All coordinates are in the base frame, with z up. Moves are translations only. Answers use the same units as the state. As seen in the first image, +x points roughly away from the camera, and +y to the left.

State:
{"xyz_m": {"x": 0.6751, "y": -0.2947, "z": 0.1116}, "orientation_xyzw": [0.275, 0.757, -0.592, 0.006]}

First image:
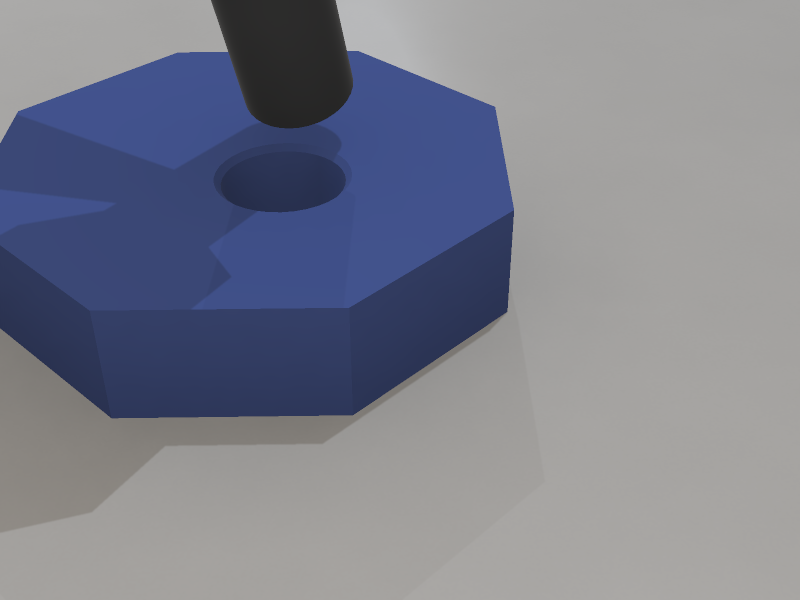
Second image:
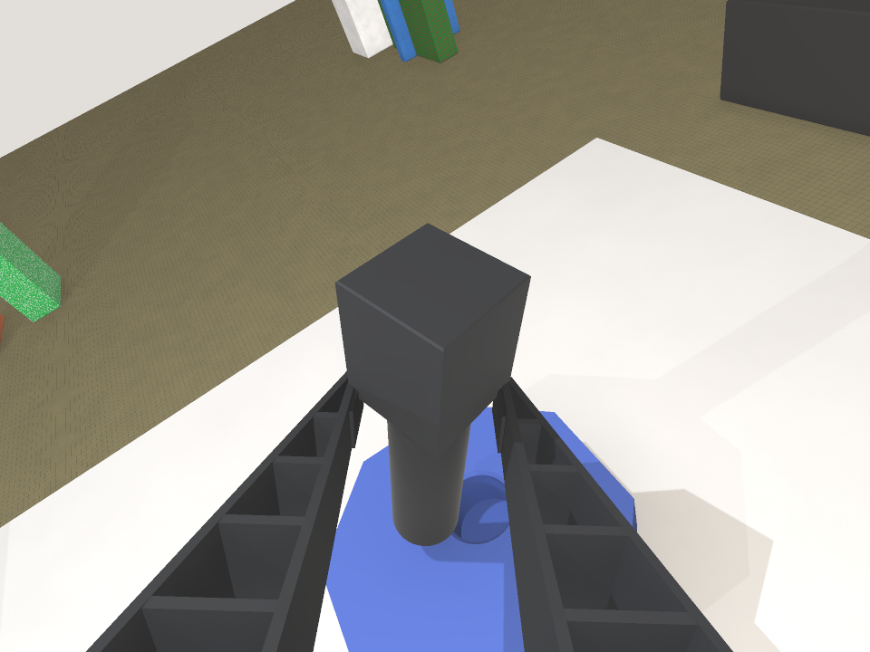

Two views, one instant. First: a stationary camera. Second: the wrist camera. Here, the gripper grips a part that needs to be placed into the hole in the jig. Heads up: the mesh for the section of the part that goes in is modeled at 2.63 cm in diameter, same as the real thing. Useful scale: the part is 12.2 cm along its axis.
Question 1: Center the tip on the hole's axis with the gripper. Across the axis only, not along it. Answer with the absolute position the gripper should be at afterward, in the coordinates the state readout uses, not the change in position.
{"x": 0.6557, "y": -0.2927, "z": 0.1116}
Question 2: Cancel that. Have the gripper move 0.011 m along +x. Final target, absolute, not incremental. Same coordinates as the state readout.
{"x": 0.6861, "y": -0.2947, "z": 0.1116}
